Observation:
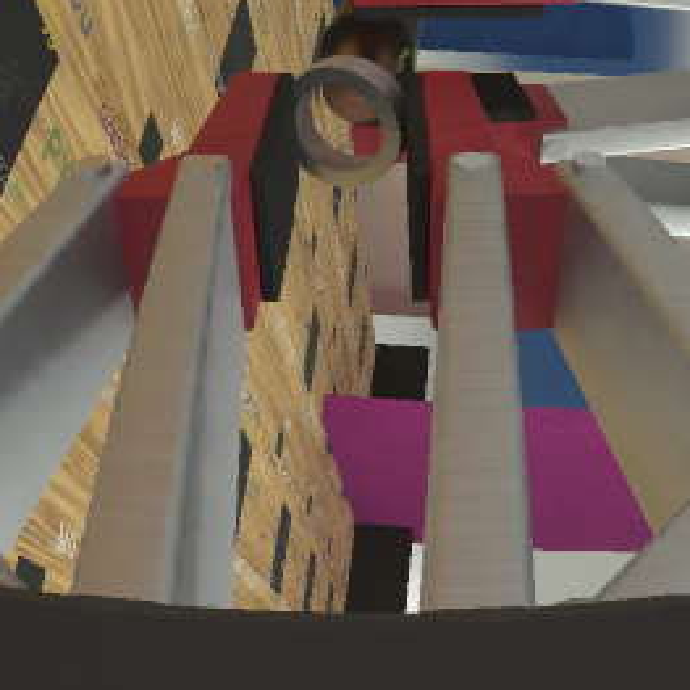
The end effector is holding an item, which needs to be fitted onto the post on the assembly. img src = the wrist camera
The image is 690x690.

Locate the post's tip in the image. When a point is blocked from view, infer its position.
[356, 90]
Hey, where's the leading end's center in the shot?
[352, 114]
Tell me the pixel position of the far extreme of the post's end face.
[347, 120]
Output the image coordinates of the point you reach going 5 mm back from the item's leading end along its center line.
[341, 125]
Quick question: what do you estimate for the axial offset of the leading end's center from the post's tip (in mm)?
4.6 mm
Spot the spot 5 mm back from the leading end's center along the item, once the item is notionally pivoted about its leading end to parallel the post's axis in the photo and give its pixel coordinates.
[349, 126]
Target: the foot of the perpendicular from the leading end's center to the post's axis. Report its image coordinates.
[353, 100]
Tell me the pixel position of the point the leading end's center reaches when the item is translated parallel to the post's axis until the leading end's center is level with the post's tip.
[356, 104]
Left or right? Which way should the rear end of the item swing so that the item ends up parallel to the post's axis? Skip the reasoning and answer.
right
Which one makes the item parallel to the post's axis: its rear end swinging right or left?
right
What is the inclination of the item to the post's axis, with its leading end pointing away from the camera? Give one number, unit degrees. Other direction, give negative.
-5
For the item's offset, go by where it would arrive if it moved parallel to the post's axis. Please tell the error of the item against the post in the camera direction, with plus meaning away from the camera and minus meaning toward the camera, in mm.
+2.6 mm
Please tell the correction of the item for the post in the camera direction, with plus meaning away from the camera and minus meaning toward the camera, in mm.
-2.6 mm
